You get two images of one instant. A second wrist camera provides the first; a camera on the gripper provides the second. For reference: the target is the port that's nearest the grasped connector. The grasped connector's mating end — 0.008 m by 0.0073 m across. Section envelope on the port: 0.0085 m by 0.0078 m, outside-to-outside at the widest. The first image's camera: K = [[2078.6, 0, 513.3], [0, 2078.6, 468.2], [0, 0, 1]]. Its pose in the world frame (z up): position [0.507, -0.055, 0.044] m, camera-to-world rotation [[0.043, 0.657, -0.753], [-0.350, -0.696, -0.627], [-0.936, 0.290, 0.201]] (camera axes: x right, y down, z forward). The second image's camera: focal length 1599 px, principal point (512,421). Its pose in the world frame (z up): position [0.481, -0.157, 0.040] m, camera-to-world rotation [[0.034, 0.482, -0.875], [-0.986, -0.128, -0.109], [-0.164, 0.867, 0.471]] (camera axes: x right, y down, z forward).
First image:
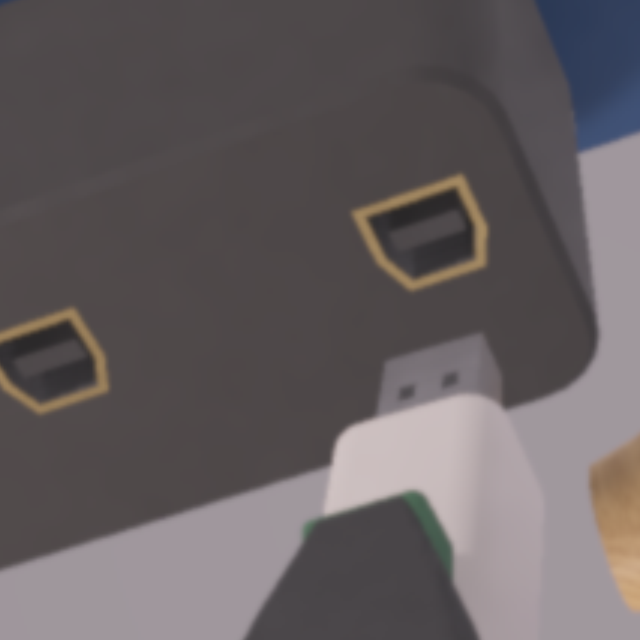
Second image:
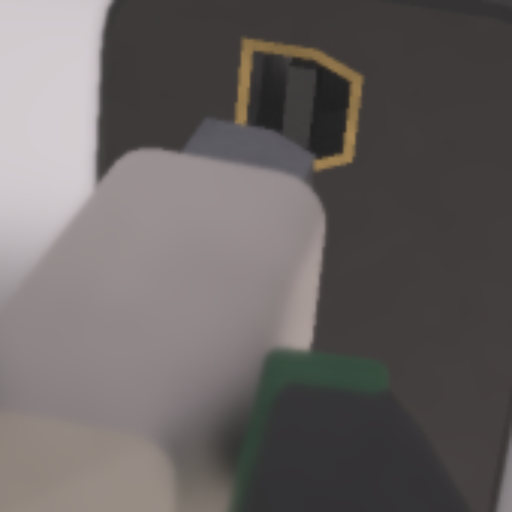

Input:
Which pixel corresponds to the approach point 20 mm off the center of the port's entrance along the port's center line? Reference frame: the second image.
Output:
(271,202)

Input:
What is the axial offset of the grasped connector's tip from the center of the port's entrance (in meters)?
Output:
0.0224 m

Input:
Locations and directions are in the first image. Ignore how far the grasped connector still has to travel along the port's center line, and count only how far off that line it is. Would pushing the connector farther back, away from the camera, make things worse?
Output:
No

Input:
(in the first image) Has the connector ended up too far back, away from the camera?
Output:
No

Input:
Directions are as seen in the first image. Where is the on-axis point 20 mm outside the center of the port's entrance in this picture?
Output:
(429,379)

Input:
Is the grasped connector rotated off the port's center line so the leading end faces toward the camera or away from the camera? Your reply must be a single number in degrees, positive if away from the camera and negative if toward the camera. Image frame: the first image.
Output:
+5

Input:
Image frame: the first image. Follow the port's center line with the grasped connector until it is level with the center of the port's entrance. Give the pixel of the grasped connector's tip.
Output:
(446,220)

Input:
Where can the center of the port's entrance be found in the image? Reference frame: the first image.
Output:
(427,236)

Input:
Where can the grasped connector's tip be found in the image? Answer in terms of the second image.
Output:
(257,183)

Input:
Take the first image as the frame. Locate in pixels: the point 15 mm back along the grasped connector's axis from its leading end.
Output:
(438,498)

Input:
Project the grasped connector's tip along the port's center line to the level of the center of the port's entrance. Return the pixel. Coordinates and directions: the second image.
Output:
(289,82)

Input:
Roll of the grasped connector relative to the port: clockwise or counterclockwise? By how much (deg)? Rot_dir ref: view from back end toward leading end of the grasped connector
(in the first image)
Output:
0°

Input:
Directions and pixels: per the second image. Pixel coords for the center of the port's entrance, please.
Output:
(297,110)

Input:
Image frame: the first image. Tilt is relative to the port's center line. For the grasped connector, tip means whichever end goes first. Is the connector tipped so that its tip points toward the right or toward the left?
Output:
Its tip points toward the right.

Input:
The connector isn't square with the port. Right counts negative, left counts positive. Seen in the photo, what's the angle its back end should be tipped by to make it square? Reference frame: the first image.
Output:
-5°

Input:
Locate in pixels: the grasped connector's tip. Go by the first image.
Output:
(451,382)

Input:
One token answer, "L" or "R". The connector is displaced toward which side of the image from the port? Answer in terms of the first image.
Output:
R

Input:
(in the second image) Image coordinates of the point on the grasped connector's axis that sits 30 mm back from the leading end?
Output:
(127,411)

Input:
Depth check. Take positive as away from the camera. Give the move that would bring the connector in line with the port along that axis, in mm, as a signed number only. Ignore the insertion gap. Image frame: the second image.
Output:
+1.9

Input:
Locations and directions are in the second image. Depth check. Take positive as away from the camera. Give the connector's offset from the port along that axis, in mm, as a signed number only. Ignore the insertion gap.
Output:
-1.9
